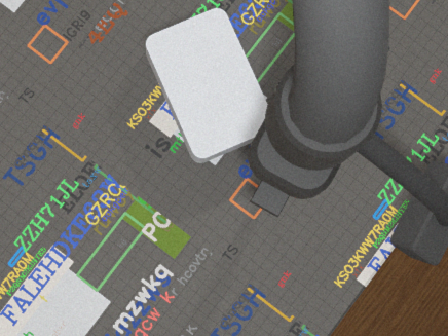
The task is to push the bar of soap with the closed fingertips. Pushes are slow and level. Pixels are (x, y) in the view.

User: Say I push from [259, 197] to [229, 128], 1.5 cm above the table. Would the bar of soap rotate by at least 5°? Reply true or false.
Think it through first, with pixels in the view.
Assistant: In the view, it goes mostly up.
The center of mass is at [208, 86].
The push's line passes through the center of mass.
Pushing up, through the center of mass, slides it with almost no turn.
Answer: false
